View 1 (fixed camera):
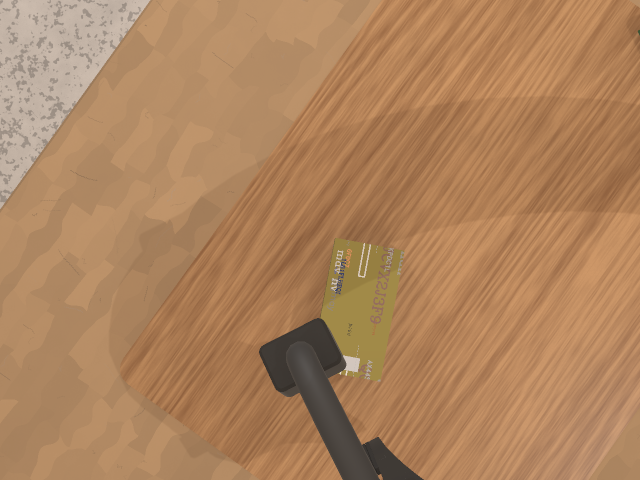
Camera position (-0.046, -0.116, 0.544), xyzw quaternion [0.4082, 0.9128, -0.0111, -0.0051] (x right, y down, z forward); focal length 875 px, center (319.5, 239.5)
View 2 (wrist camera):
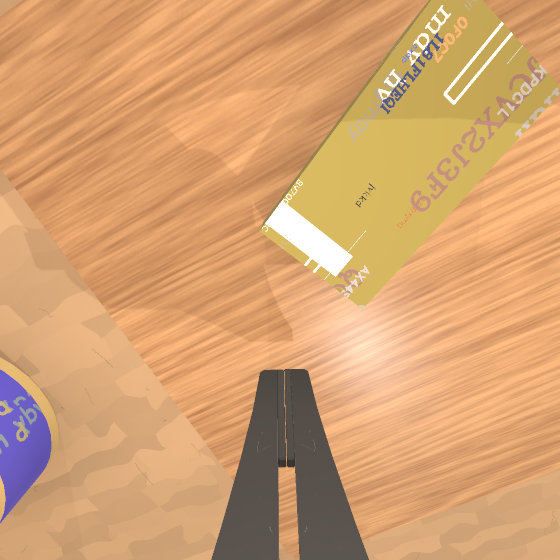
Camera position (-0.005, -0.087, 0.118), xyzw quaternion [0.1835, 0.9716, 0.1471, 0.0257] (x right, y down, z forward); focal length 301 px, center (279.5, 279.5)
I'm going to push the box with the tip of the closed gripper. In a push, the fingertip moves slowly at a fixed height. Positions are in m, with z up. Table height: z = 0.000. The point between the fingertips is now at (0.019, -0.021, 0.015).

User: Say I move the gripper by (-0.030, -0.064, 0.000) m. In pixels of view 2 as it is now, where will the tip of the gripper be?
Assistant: (299, 188)

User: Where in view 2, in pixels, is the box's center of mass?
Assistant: (384, 167)

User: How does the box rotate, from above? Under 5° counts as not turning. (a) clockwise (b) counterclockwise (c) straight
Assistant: a

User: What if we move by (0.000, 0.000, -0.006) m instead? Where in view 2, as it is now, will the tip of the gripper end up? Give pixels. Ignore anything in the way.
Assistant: (283, 365)
